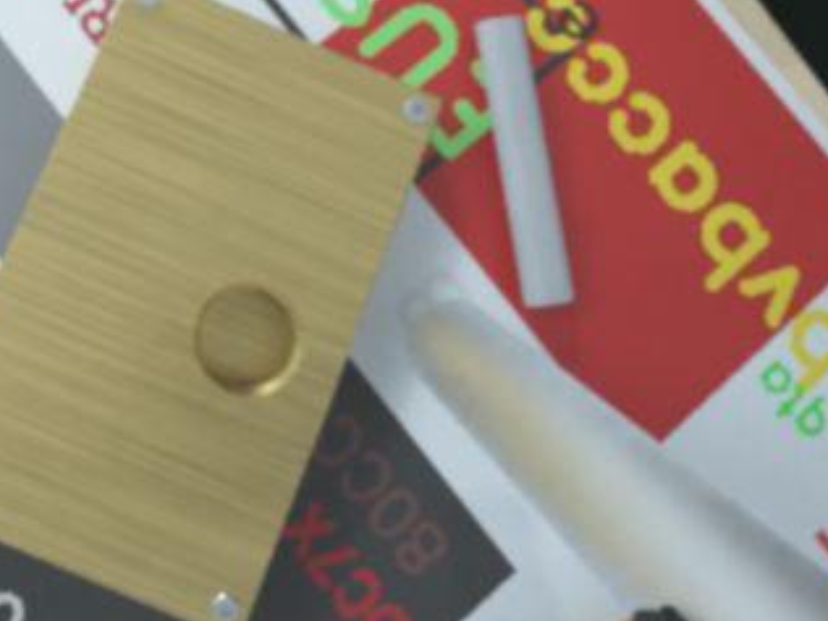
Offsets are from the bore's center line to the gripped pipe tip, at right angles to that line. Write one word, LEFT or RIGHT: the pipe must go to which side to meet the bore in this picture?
LEFT
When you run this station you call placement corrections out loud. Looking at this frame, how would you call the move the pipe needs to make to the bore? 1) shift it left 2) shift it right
1
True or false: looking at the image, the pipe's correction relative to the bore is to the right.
False
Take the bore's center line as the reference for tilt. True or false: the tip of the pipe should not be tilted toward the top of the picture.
True
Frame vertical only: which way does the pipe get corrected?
Toward the top
